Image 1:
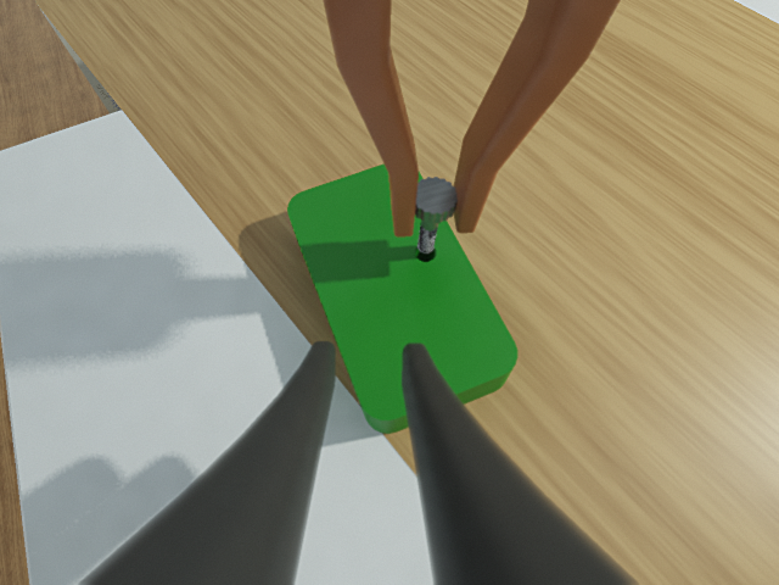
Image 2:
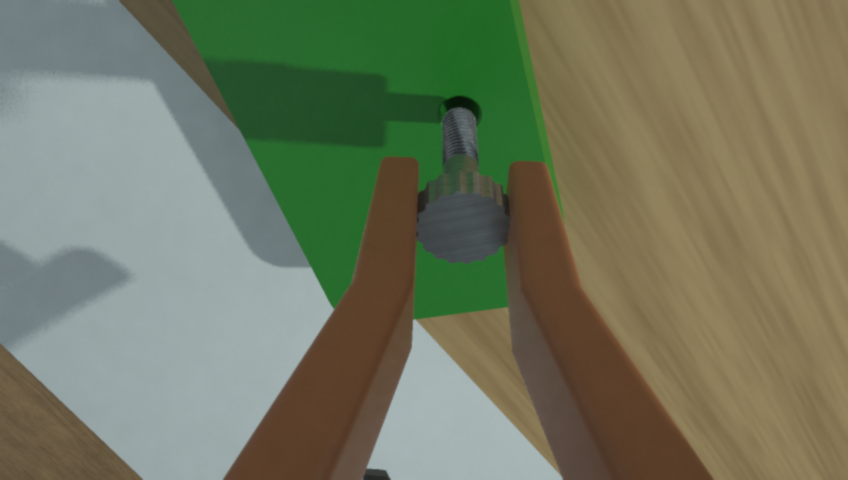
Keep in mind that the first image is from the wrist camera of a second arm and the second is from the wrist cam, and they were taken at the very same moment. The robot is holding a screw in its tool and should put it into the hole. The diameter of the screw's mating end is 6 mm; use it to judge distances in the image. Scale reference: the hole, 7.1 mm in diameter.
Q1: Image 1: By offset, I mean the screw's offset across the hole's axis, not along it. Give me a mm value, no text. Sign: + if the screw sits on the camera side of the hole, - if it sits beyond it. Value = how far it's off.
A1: -1

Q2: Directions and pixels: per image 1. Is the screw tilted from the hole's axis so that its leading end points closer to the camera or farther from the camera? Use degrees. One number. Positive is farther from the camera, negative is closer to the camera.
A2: -1
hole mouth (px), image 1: [425, 252]
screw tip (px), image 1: [425, 246]
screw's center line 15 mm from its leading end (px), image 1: [429, 221]
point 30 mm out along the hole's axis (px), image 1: [428, 200]
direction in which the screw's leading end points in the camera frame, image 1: [-0.02, 0.45, 0.89]
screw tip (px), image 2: [458, 121]
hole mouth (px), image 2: [459, 114]
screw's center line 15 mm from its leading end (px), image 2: [460, 172]
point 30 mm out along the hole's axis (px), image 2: [451, 224]
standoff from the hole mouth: 3 mm
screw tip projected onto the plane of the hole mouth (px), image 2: [459, 111]
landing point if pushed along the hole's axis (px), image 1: [425, 251]

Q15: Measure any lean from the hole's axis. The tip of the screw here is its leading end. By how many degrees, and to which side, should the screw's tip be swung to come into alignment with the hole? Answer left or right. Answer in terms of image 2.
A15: 4 degrees, right
